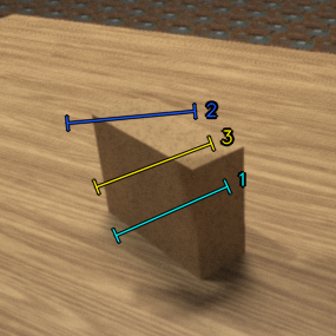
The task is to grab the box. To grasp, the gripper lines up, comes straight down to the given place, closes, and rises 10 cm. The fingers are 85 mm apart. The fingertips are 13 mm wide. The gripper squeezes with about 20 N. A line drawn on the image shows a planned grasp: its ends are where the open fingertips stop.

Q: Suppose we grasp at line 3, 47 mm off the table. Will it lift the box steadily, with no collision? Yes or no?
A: Yes
